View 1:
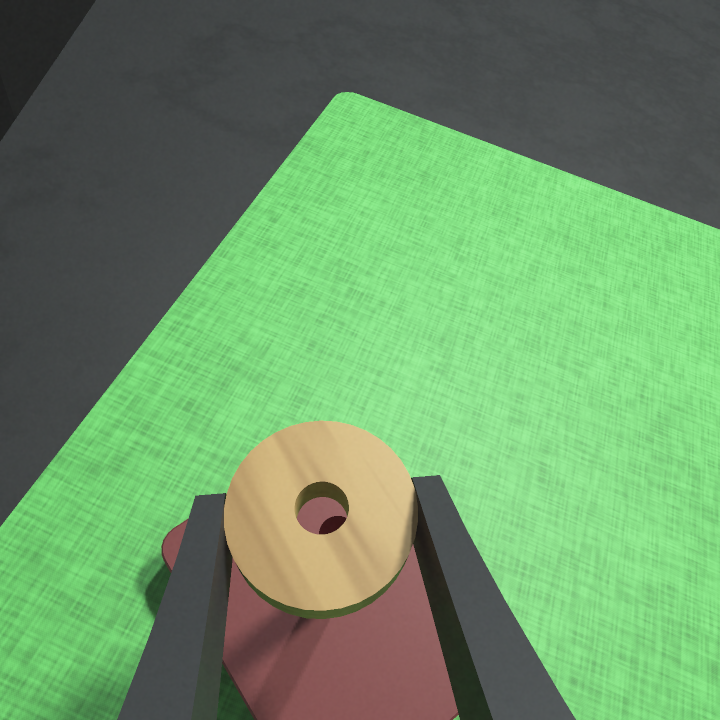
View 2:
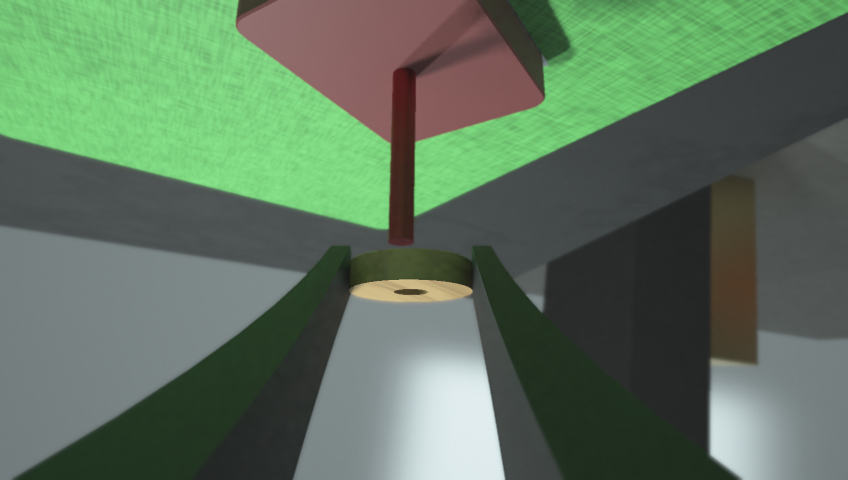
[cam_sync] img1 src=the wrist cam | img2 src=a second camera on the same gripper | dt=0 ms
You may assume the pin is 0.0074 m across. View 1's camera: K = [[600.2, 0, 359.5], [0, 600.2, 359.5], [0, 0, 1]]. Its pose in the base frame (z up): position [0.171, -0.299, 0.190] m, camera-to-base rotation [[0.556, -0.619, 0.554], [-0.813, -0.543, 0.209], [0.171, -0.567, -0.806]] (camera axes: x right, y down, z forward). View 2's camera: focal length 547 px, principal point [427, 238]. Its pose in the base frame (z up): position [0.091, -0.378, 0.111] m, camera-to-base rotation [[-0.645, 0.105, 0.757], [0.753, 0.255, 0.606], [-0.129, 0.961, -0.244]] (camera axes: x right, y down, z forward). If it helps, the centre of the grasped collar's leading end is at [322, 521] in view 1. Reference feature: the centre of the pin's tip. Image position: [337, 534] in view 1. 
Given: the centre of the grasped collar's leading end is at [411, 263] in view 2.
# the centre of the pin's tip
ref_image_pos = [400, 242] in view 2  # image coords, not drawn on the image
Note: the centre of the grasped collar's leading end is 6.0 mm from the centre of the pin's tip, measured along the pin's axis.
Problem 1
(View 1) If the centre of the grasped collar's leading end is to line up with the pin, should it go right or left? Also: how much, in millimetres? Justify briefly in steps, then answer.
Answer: Leading end at [322, 521], pin at [337, 534]
Gap along the axis ≈ 6.0 mm
Pushed straight on, it lands at [322, 529]
Its miss has a component of 15.7 px left
Scale that way ≈ 5.11 px/mm
Offset = 15.7 / 5.11 = 3.1 mm
Final answer: Right, 3.1 mm

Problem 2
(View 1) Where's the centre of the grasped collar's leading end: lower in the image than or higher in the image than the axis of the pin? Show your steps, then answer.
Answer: Leading end at [322, 521], pin at [337, 534]
Gap along the axis ≈ 6.0 mm
Pushed straight on, it lands at [322, 529]
Its miss has a component of 4.4 px up in the image
Scale that way ≈ 5.16 px/mm
Offset = 4.4 / 5.16 = 0.9 mm
Final answer: Higher
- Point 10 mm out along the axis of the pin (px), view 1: [338, 520]
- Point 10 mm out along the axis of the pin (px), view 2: [400, 276]
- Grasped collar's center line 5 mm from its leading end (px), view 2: [411, 281]
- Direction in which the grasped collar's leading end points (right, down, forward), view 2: [0.00, -0.96, 0.28]
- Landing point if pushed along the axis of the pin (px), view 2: [411, 243]
